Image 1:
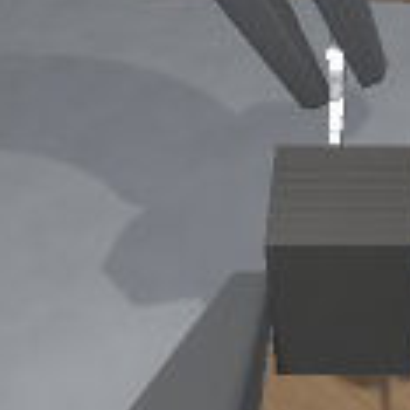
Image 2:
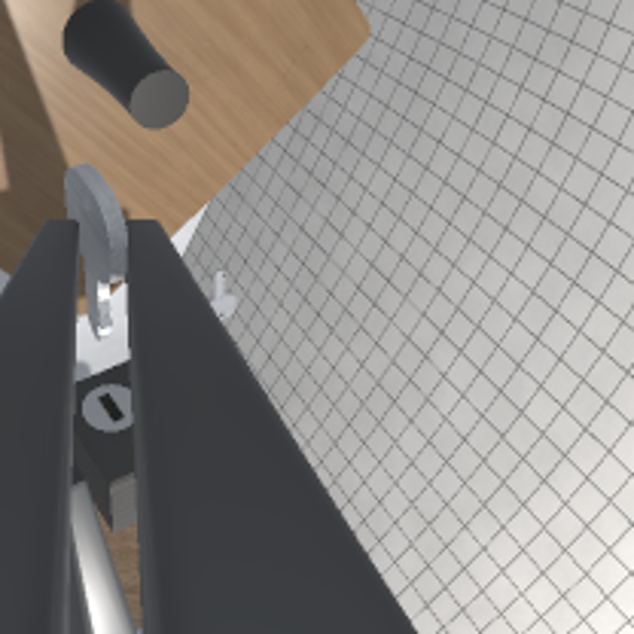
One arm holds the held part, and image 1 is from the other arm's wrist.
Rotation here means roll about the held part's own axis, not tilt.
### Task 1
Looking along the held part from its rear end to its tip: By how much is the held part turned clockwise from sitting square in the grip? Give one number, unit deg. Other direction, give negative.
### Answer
-25
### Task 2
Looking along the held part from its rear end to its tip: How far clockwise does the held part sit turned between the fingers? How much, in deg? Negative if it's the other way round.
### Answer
-25
